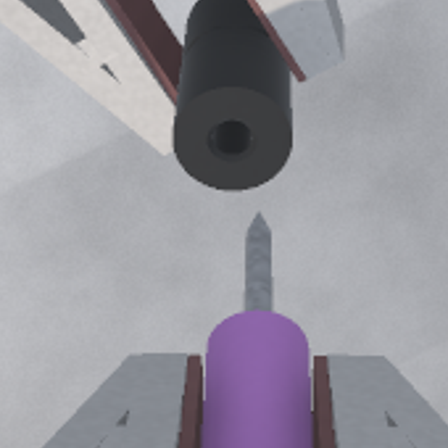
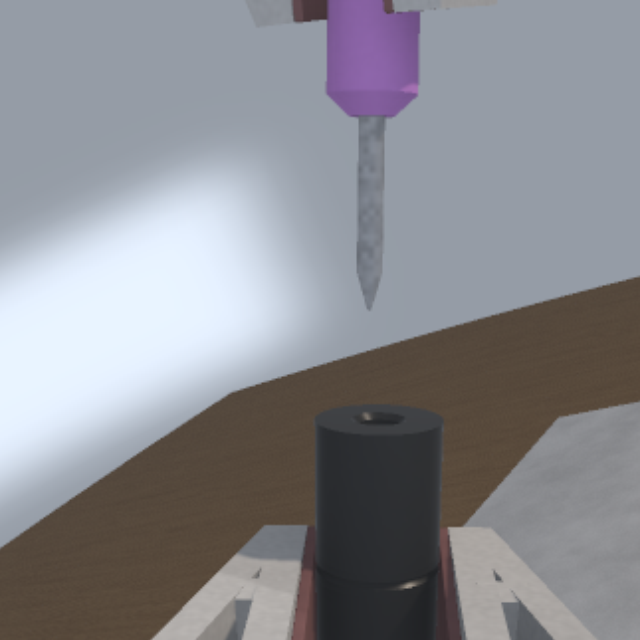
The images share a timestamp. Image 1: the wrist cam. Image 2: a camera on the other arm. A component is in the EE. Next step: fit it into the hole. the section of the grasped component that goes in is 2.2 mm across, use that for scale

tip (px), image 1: (259, 213)
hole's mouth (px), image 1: (232, 140)
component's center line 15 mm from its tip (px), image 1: (258, 322)
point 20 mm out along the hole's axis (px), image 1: (226, 270)
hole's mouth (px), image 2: (379, 418)
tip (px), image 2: (369, 310)
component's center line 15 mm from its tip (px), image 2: (371, 133)
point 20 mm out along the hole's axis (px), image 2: (382, 177)
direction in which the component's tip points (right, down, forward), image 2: [-0.02, 0.94, 0.35]
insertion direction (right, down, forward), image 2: [-0.02, 0.94, 0.35]
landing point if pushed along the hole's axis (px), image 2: (368, 410)
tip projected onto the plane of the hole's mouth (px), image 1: (259, 161)

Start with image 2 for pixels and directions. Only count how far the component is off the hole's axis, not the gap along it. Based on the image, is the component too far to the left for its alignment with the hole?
Yes

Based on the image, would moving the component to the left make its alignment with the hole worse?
Yes

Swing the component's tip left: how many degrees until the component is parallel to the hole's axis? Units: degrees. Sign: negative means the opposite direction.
0.0

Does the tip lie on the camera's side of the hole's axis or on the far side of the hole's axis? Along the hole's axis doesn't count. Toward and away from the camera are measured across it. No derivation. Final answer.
far side
